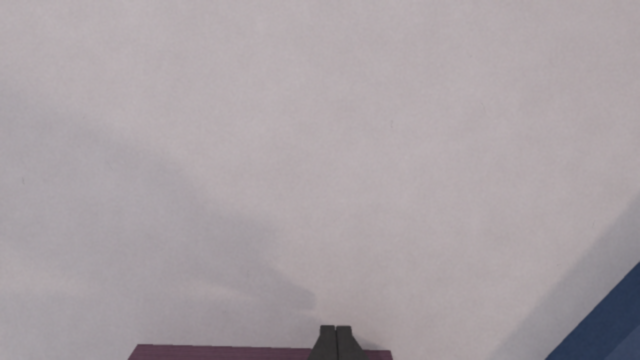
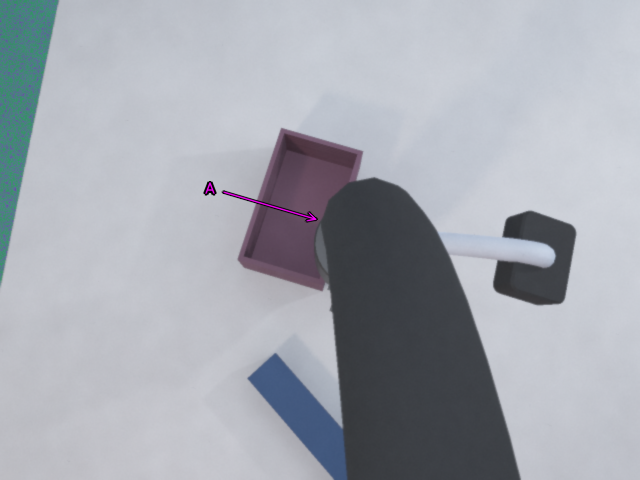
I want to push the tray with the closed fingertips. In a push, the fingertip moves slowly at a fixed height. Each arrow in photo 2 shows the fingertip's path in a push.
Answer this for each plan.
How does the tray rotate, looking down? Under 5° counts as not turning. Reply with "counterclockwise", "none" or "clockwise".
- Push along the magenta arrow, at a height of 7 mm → none
